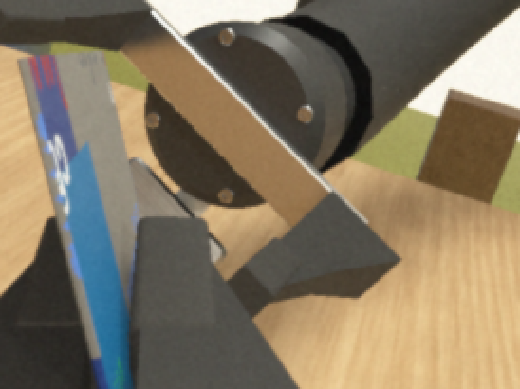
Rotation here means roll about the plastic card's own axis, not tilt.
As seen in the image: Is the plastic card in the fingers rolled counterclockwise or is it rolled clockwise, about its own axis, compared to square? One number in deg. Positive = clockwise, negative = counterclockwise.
-13
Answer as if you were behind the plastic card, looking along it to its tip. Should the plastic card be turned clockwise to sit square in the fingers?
Yes
